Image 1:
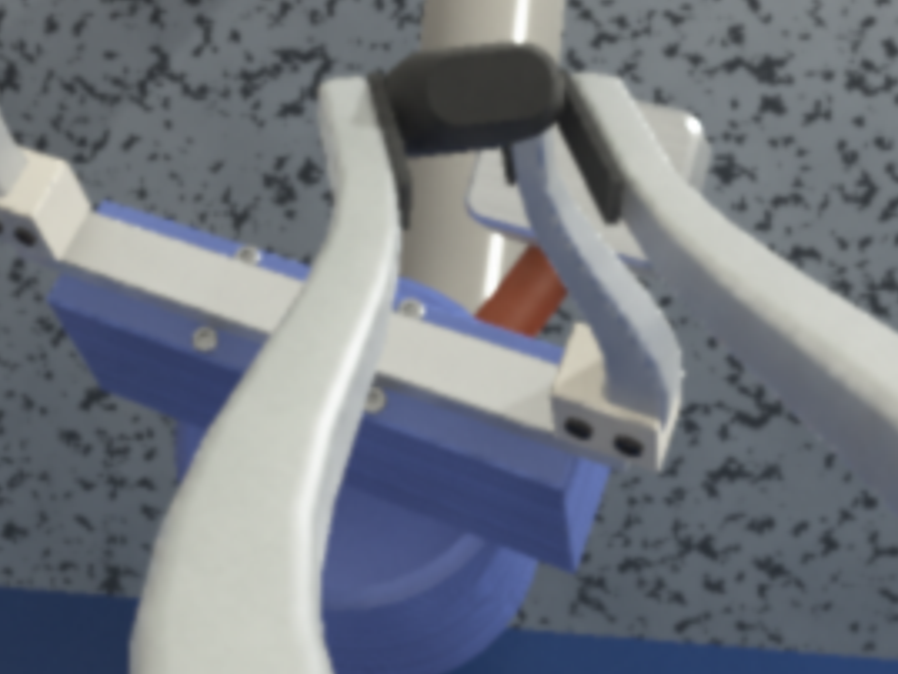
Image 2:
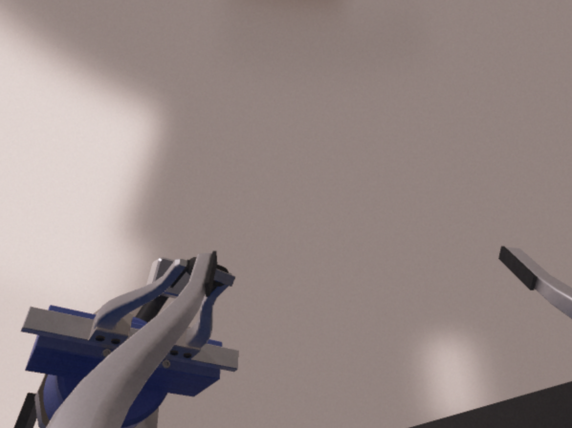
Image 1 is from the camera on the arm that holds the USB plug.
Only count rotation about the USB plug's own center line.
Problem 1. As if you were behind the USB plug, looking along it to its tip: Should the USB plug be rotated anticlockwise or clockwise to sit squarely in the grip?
Clockwise
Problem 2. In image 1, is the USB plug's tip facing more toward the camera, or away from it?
Away
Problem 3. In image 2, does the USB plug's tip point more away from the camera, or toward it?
Toward
